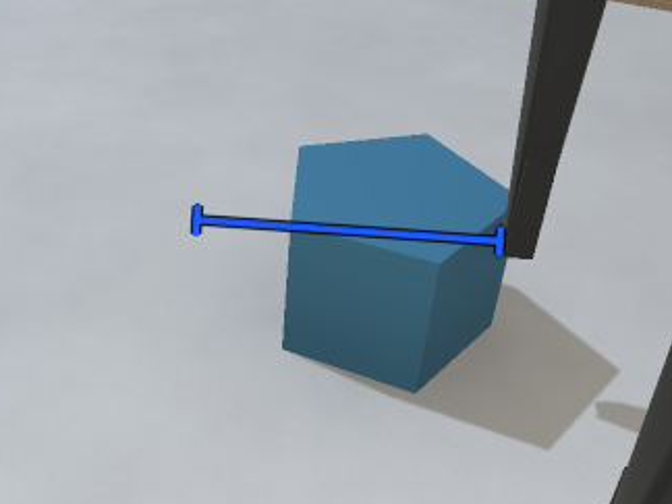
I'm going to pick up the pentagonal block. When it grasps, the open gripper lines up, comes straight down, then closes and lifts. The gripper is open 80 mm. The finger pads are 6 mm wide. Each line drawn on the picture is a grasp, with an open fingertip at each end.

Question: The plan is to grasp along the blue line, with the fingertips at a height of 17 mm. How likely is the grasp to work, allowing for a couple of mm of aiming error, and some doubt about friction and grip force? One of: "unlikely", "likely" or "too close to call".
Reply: likely
